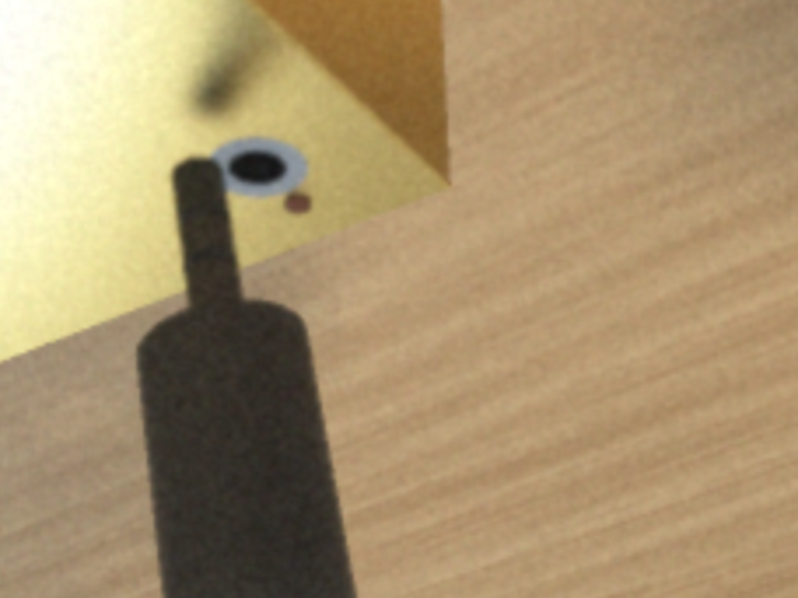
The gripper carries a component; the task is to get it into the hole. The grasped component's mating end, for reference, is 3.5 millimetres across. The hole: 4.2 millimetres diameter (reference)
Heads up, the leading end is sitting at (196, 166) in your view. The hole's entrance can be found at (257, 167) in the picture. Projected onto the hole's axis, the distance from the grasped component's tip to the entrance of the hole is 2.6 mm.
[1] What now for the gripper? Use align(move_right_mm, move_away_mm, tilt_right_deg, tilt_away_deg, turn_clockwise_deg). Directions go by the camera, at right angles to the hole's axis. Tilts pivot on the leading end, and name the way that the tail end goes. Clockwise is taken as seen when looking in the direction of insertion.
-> align(4.1, 3.3, -10, 1, 0)
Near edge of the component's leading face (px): (196, 155)
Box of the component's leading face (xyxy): [177, 155, 214, 177]
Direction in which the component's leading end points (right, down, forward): [-0.21, -0.75, 0.62]
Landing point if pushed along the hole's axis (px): (198, 135)
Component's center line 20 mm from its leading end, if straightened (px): (178, 440)
